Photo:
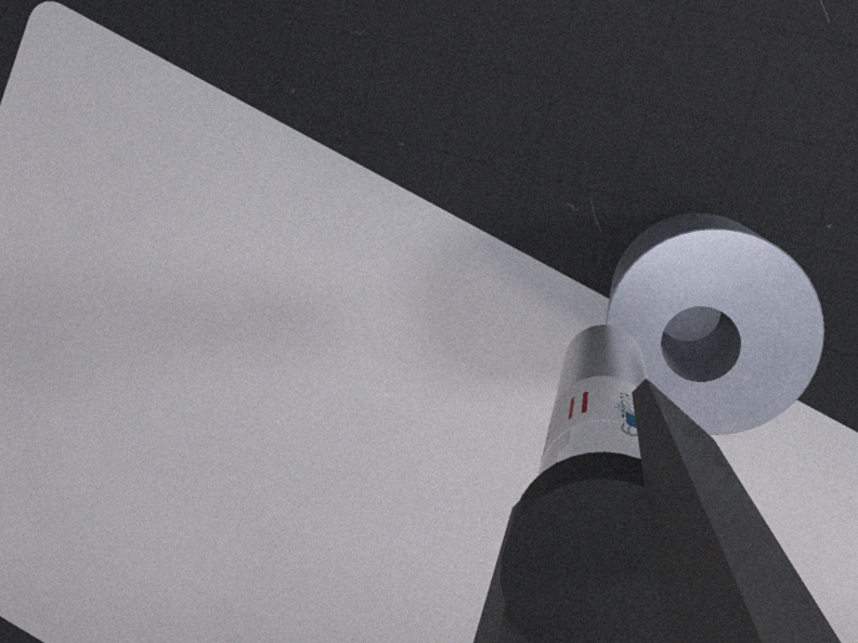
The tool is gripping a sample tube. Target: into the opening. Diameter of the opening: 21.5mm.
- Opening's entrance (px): (700, 344)
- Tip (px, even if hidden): (603, 362)
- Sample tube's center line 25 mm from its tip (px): (603, 389)
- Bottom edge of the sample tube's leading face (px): (602, 396)
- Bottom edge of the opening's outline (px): (699, 382)
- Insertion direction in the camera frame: [0.15, -0.16, 0.98]
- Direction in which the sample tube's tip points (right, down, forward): [0.11, -0.12, 0.99]
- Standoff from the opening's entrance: 21.2 mm
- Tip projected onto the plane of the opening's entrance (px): (606, 341)
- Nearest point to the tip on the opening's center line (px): (708, 366)
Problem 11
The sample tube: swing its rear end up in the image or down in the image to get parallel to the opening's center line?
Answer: Down
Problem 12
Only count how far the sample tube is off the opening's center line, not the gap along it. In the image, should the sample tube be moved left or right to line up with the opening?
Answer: Right
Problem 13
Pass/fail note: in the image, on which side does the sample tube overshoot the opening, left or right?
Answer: Left
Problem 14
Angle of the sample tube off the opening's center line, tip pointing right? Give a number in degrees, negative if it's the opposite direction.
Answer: -2.2
